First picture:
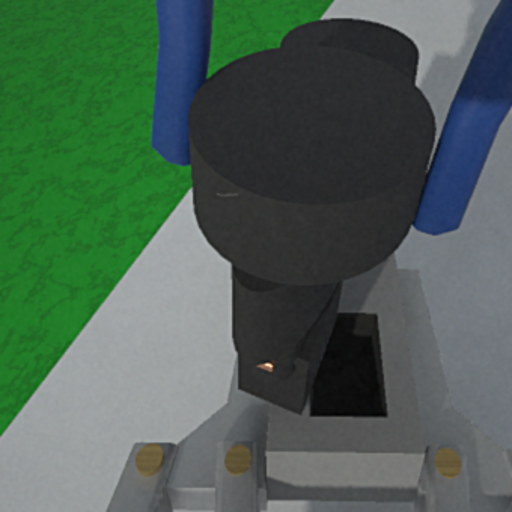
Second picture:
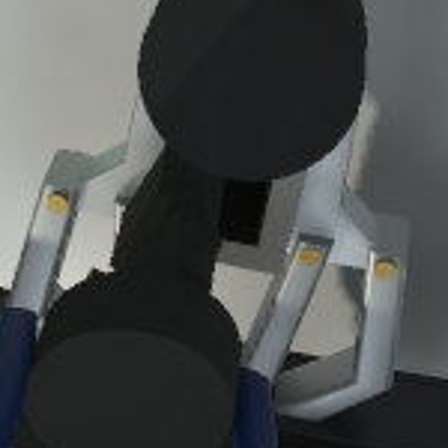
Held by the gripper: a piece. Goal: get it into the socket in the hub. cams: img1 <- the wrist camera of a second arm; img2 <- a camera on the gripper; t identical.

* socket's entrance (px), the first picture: [346, 360]
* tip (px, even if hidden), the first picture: [289, 355]
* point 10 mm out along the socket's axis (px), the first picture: [349, 326]
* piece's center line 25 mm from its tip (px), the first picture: [298, 269]
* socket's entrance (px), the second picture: [232, 195]
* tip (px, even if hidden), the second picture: [175, 186]
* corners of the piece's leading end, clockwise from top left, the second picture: [170, 138], [225, 164], [180, 231], [127, 206]
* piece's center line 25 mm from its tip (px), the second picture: [156, 272]
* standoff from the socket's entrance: 1.0 mm
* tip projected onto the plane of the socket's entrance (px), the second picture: [176, 183]
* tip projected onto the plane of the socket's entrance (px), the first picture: [289, 358]
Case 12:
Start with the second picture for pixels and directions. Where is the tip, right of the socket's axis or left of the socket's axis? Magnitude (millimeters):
10.7 mm left
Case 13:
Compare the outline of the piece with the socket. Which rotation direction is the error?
Clockwise
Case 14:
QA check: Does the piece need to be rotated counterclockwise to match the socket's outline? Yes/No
Yes
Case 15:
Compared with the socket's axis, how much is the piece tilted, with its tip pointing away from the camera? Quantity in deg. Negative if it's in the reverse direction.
-4
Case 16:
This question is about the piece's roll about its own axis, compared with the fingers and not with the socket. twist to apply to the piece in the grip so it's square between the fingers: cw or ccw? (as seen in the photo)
ccw
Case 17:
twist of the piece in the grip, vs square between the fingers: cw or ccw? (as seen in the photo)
cw
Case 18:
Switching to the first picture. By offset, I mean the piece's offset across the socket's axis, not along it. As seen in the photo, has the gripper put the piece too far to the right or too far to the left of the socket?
It has put it too far to the left.
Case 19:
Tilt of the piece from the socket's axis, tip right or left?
left
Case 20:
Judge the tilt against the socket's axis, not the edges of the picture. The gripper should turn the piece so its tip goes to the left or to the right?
So the tip goes to the right.
